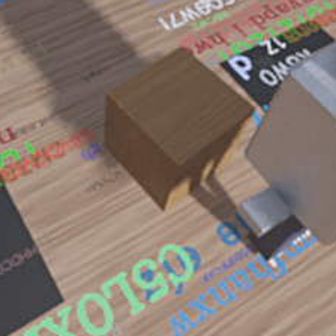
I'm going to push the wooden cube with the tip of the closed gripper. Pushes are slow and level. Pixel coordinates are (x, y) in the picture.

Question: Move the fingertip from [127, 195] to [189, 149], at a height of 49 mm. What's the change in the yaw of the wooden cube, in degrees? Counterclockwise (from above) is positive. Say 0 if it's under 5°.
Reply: 19
